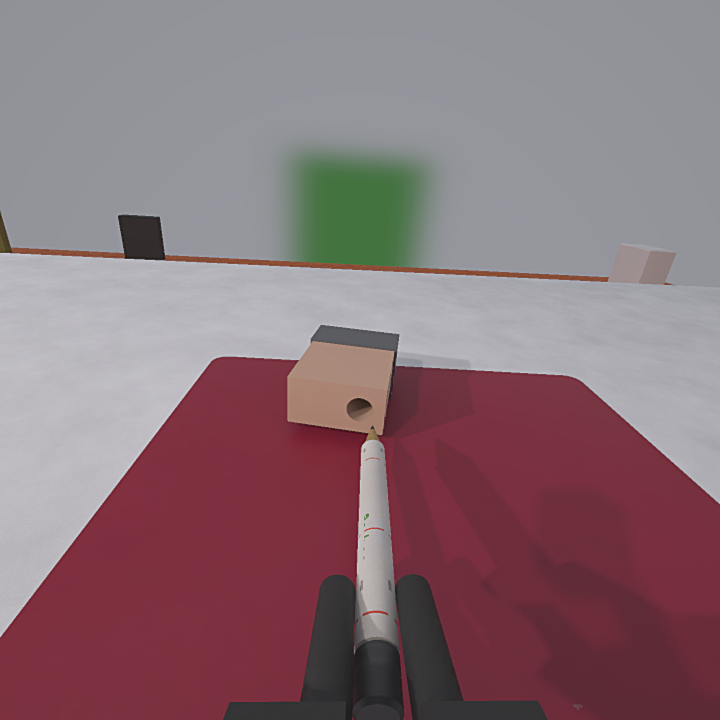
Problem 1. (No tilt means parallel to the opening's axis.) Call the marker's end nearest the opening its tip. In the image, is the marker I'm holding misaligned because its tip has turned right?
No
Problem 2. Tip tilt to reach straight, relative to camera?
9° toward the camera.
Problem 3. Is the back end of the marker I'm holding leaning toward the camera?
Yes.
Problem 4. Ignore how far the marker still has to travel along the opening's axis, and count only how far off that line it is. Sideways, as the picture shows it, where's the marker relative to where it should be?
Too far right
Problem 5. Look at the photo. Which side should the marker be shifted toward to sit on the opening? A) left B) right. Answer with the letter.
A
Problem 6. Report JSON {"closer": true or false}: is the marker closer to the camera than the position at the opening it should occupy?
{"closer": true}
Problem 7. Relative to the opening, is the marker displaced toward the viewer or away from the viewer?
Toward the viewer
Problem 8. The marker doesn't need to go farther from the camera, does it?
Yes, it does.
